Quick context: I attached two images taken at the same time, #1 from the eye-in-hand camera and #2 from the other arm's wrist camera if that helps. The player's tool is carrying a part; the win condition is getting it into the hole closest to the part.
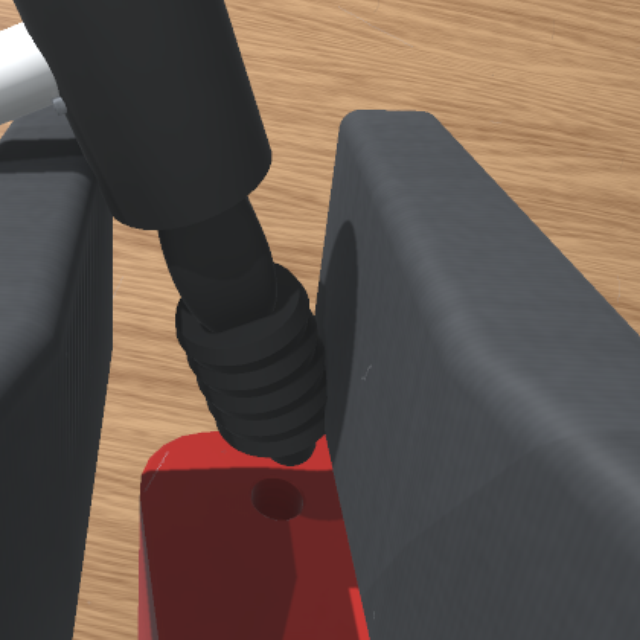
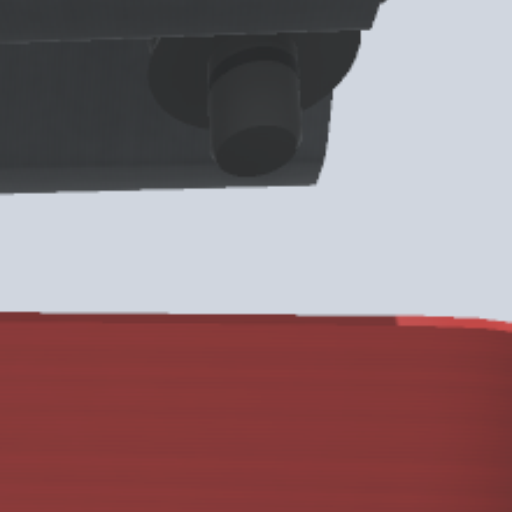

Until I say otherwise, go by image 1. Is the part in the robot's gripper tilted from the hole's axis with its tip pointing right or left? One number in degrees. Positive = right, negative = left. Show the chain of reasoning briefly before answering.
Tip at (292, 446)
30 mm back along its center line: (179, 154)
If it were straight, that would be at (338, 118)
The difference has a component of 148.9 px left
At about 15.48 px/mm, that's 148.9 / 15.48 = 9.6 mm
Its tail end leans asin(9.6 / 30) = 19° that way, so its tip points right
Answer: 19

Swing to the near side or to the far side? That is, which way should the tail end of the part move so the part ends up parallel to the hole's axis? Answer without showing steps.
far side

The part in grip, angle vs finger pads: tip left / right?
right

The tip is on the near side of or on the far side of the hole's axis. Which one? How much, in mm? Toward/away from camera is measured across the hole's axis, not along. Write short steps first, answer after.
Image 1: tip at (292, 446), hole at (277, 497)
Image 2: tip at (256, 152), hole at (314, 357)
Let g be the gap along the axis, d the offset away from image 1's camera, and s the offset to the right in image 1
s ≈ 0.7 mm
In image 1 it looks 4.1 mm out along the axis: 0.66 g + 0.76 d = 4.1
In image 2 it looks 9.9 mm out along the axis: 0.99 g + 0.02 d + 0.16 s = 9.9
Solving: g = 10.0 mm, d = -3.2 mm
Answer: near side, 3.2 mm
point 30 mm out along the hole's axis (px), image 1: (314, 222)
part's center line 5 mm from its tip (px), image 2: (251, 68)
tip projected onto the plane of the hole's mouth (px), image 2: (244, 358)
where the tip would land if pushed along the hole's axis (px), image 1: (280, 527)
